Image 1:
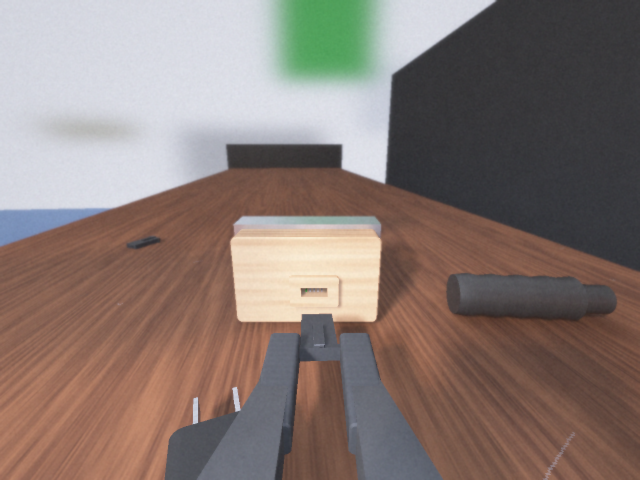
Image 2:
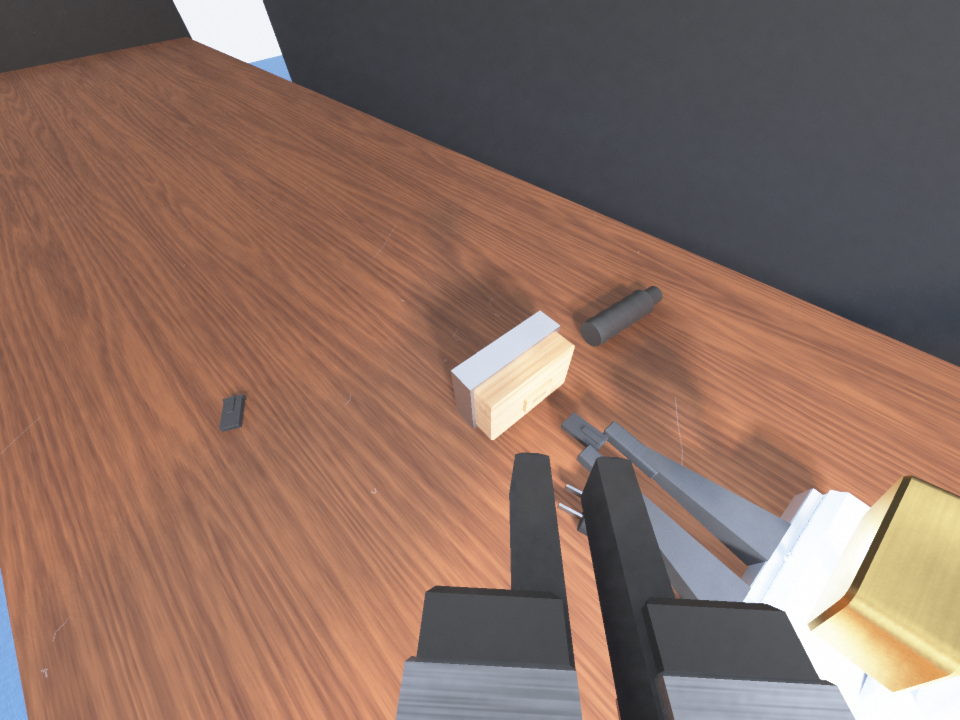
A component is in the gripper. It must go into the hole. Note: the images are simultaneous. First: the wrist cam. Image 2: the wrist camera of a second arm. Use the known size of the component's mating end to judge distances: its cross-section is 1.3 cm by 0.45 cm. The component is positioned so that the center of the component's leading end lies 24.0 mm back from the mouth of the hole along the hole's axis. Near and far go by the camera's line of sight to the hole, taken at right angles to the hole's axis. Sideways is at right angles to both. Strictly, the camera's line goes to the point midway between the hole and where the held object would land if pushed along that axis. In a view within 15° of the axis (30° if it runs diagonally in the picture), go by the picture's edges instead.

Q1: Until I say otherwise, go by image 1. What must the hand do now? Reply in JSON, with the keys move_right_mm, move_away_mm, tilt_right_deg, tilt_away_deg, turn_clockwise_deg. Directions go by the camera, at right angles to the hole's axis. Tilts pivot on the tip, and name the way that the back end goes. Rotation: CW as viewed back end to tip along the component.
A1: {"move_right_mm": -1.6, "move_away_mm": 0.0, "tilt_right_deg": -2, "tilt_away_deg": 5, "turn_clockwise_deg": 0}
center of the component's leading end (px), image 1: [316, 318]
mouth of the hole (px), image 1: [314, 292]
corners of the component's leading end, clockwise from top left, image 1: [301, 313], [331, 313], [331, 322], [301, 323]
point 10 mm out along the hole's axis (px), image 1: [313, 302]
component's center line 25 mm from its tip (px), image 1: [319, 352]
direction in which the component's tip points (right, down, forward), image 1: [-0.04, -0.21, 0.98]
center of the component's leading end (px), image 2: [567, 419]
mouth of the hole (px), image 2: [539, 397]
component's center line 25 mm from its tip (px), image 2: [599, 444]
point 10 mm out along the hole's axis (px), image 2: [549, 406]
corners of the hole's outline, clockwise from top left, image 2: [532, 400], [546, 389], [545, 393], [532, 404]
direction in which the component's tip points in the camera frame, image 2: [-0.68, -0.53, 0.51]
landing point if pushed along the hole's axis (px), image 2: [540, 395]
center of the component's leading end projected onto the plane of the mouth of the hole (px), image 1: [317, 292]
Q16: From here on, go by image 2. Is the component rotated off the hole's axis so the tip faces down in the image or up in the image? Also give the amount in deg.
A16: down, 4.3 degrees
